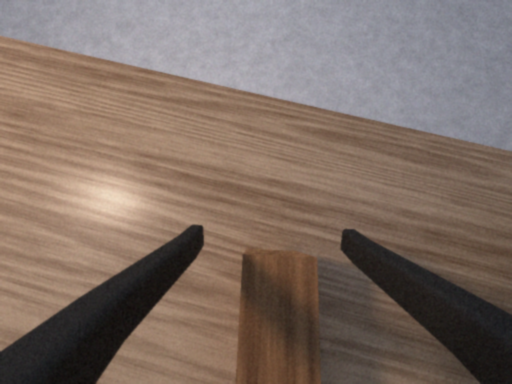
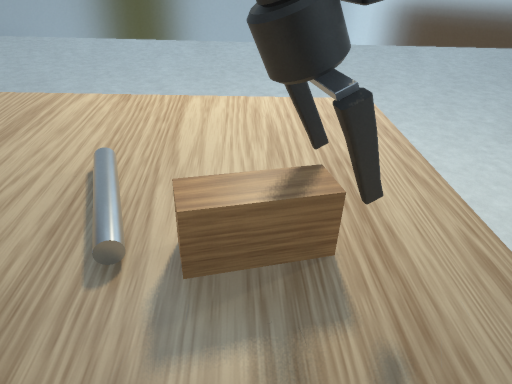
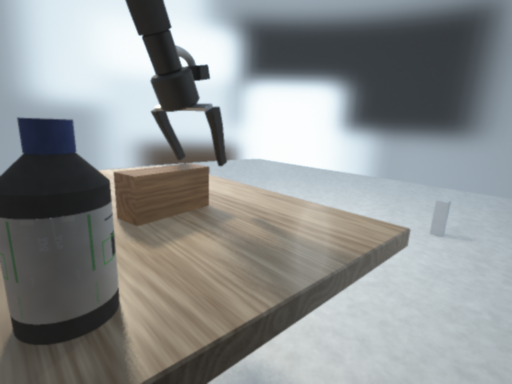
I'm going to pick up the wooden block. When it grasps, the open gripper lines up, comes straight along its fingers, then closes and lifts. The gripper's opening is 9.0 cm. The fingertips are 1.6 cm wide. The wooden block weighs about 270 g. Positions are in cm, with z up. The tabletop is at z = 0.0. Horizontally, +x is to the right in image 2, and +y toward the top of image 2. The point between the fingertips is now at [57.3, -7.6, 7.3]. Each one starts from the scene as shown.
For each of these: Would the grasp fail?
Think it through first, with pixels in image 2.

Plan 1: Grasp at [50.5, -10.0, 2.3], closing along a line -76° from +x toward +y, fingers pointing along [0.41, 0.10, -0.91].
Open fingertips: [252, 200] and [280, 261]
Their height above the table: 2.3 cm
Way in: clear.
The fingers overlap it by 5.2 cm from their tips.
Width at the pads: 4.9 cm
Once gripped, the pads press on it head-on.
Weight: about 270 g
Center of mass: [256, 218]
The pads can hold that.
Answer: No.

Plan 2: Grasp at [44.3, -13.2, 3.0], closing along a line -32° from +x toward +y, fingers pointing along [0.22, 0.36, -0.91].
Open fingertips: [148, 224] and [235, 264]
Their height above the table: 3.0 cm
Way in: clear.
The fingers overlap it by 3.9 cm from their tips.
They meet a corner or a slope.
That's too steep for friction to hold.
Answer: Yes.
